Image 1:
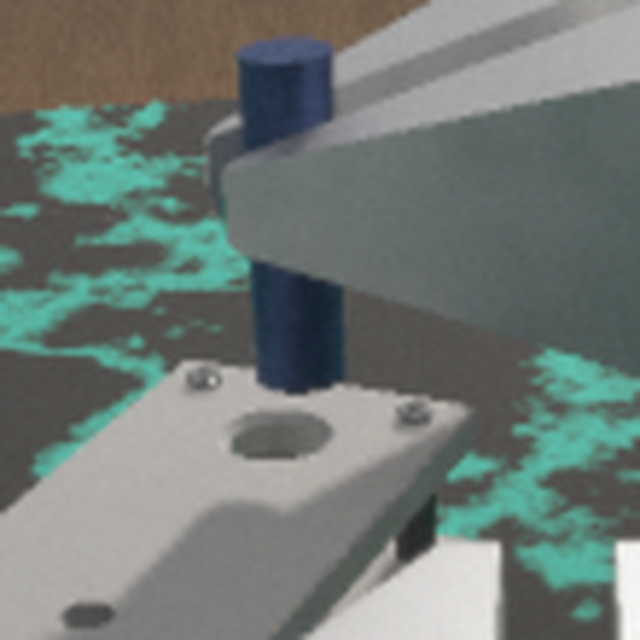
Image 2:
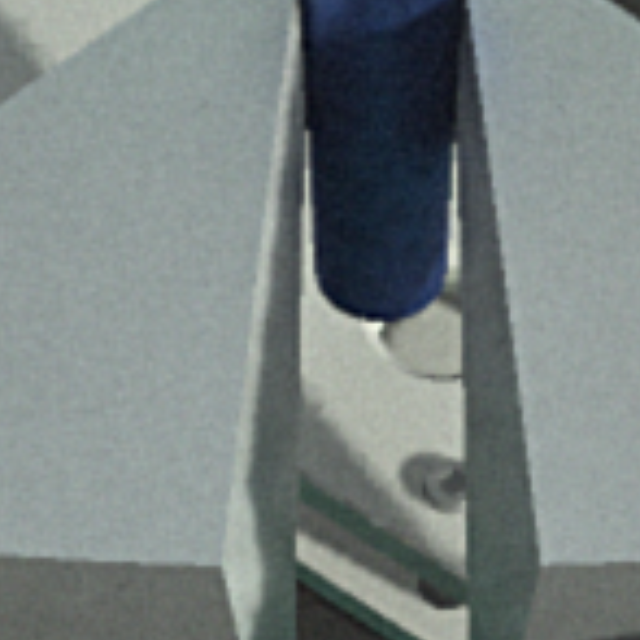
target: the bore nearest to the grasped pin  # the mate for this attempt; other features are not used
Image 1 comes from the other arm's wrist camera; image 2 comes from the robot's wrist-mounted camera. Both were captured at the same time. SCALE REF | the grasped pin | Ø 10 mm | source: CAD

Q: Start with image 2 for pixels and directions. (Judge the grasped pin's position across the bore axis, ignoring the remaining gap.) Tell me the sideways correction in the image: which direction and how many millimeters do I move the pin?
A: Right, 4.9 mm
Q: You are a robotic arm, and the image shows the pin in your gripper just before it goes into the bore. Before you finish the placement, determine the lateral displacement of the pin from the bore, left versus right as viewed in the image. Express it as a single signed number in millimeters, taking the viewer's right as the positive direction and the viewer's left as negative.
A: -4.9 mm
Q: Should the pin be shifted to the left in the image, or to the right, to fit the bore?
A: It should be shifted to the right.
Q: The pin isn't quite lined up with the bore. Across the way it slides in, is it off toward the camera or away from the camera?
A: toward
